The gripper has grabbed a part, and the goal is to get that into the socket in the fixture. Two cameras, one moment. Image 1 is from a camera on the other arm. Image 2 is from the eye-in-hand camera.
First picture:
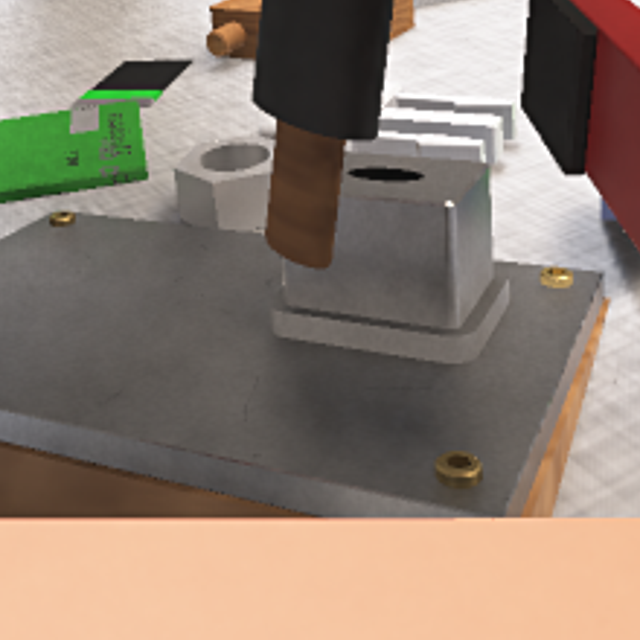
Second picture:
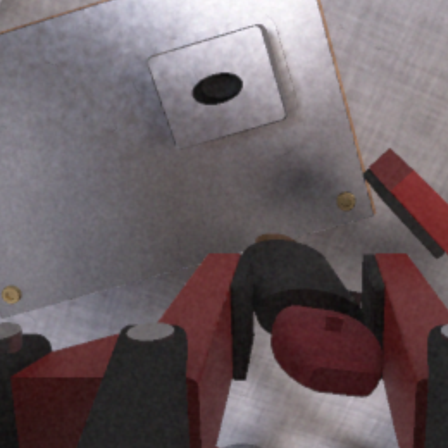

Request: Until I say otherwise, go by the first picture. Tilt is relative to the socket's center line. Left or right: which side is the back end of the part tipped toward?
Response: Right
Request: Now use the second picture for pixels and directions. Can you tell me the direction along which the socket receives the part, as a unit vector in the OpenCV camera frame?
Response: [-0.01, -0.31, 0.95]
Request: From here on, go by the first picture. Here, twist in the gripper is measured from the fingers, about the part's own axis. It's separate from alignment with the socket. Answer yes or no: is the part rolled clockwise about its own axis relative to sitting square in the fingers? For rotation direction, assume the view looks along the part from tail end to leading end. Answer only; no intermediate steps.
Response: yes
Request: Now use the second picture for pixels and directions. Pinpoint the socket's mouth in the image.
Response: (217,88)
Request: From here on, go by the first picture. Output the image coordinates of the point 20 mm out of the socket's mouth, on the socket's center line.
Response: (378,23)
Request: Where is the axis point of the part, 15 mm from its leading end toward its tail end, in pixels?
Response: (312,109)
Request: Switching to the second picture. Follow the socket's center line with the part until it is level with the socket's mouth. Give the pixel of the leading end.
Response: (276,241)
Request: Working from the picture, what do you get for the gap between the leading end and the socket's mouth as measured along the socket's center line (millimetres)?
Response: 1.7
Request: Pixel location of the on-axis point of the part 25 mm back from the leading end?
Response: (293,280)
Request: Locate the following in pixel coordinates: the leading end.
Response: (276,244)
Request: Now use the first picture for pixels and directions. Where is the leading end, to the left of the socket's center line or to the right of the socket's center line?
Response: left
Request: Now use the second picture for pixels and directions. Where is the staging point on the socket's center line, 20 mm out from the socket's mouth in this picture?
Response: (203,100)
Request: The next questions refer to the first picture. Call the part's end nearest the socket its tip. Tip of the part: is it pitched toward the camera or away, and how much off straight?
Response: Away, 3°
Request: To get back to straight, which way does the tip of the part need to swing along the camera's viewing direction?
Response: Toward the camera
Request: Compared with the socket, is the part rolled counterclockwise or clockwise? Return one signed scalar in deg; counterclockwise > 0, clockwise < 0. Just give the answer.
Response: -28
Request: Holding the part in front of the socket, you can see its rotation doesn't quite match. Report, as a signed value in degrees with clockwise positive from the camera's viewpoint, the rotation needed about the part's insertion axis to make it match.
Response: -28 degrees
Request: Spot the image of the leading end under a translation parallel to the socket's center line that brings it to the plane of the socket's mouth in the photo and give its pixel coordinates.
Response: (298,267)
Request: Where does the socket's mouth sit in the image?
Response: (385,174)
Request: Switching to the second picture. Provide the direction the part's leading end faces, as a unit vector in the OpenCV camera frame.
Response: [-0.17, -0.26, 0.95]
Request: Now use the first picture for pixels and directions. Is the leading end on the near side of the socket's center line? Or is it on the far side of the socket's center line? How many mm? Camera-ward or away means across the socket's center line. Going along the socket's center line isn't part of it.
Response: 31.6 mm to the near side
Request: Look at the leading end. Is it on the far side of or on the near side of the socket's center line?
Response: near side
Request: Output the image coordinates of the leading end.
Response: (297,251)
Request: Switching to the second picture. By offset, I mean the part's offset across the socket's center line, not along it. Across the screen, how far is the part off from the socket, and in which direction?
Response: 11.0 mm to the right
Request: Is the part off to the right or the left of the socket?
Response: It's off to the right.
